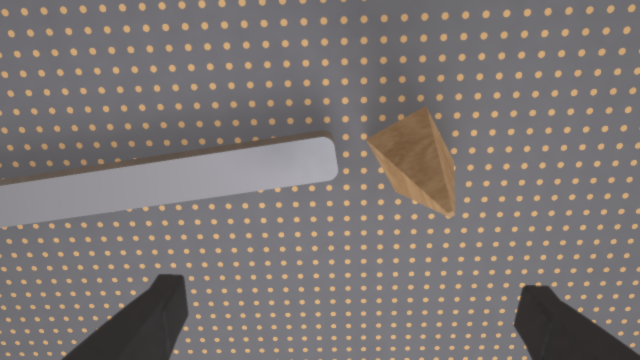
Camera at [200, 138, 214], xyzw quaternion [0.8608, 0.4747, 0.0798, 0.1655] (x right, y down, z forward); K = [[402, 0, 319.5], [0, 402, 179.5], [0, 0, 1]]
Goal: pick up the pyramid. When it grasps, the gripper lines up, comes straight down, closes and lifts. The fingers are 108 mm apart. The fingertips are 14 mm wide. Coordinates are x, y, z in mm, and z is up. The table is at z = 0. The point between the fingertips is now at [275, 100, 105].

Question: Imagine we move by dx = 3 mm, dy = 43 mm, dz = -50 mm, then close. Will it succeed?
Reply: Yes.

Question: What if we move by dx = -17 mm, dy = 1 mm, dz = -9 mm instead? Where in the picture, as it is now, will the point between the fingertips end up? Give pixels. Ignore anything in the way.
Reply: [327, 247]

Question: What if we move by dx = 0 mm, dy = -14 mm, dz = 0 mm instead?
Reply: [314, 318]
